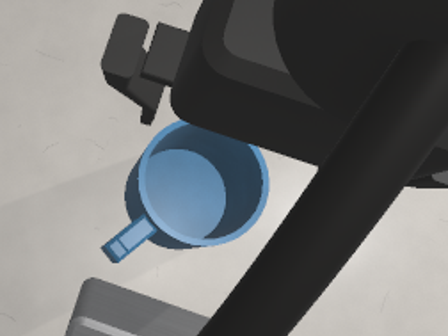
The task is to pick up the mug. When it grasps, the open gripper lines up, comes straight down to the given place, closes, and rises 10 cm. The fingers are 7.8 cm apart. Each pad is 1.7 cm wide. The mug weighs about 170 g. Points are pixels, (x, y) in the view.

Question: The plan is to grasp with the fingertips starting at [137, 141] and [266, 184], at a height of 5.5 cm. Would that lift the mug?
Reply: Yes.
